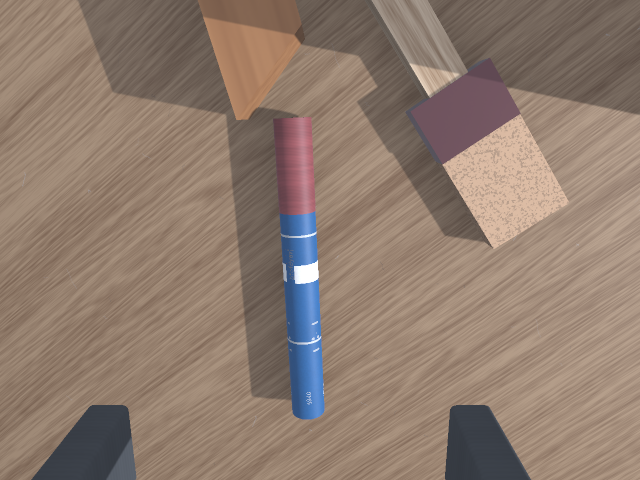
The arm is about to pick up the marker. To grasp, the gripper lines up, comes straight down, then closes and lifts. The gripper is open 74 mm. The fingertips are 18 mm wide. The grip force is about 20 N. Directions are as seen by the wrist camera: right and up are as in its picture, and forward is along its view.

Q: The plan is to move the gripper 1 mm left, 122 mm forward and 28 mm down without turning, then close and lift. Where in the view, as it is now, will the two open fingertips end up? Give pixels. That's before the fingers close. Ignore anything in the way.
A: (228, 393) and (378, 393)

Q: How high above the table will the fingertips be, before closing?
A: 7 mm

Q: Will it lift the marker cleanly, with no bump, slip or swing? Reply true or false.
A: true
